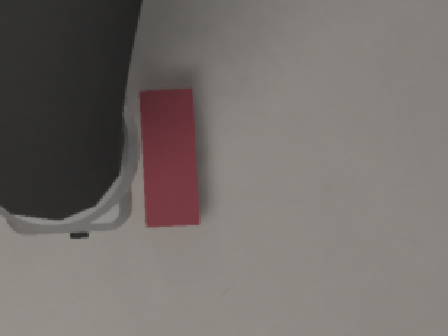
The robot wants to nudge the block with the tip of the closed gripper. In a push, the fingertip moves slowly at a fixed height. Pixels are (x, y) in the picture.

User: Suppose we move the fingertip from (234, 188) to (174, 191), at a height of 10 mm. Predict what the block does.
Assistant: It slides, and turns clockwise by about 20° (seen from above).
